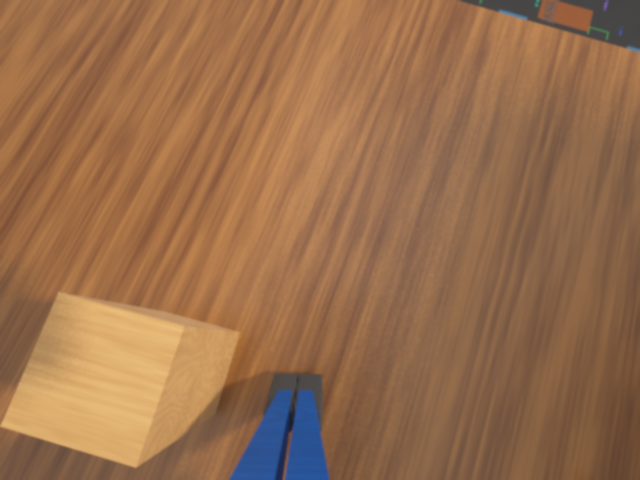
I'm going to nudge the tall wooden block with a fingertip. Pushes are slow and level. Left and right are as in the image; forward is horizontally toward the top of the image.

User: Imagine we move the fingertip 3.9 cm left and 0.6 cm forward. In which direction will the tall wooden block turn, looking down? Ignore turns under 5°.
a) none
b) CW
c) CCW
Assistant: a
